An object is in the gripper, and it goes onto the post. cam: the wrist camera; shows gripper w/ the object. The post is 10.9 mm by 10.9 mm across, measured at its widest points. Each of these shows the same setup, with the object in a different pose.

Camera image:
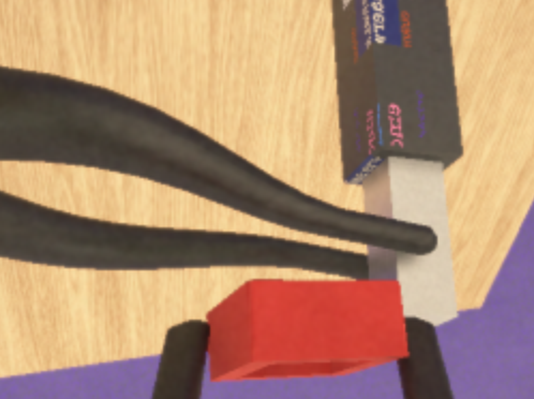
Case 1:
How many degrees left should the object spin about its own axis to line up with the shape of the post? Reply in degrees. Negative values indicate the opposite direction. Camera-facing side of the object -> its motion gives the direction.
+0.9

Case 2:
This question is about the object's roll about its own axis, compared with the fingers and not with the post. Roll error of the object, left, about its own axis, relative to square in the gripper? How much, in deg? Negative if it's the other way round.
-21.3

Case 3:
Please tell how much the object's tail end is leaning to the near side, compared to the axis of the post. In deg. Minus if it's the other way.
-3.4

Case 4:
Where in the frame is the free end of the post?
(414, 322)

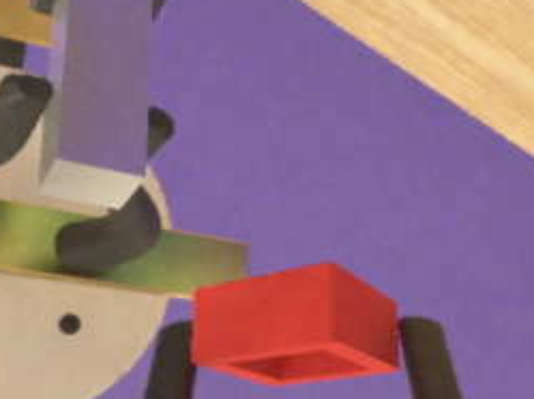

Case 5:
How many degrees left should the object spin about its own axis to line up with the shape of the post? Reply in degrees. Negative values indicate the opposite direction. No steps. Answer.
+31.3

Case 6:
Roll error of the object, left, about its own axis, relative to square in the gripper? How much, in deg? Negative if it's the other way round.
+28.5

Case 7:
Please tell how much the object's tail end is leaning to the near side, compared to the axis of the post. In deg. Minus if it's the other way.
0.0

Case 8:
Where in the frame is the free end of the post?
(90, 186)

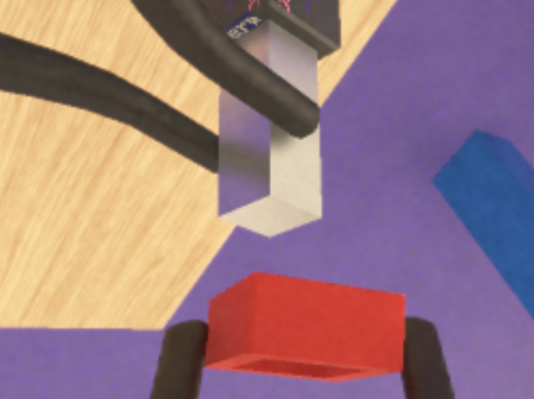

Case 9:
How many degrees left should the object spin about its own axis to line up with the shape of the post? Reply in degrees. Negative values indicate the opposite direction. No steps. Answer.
-25.5

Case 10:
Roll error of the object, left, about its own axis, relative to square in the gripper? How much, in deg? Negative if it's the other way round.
-22.2

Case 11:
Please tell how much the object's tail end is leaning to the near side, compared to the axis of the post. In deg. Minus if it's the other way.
-5.3

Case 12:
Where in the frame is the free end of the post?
(269, 217)

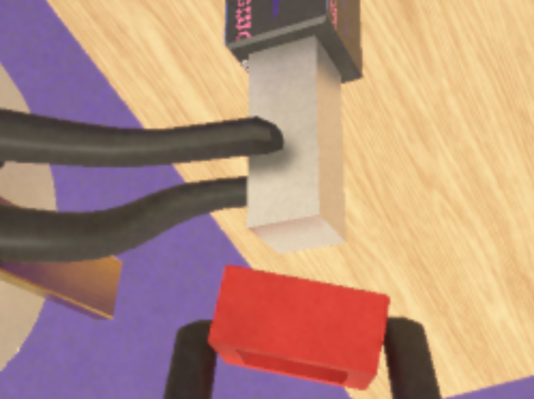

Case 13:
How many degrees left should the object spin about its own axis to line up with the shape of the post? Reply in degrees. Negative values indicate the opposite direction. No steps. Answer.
+22.6

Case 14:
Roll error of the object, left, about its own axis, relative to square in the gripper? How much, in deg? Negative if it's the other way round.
+0.6

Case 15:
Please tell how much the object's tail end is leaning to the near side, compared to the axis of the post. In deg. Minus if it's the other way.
-5.6

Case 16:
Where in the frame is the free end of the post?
(297, 235)
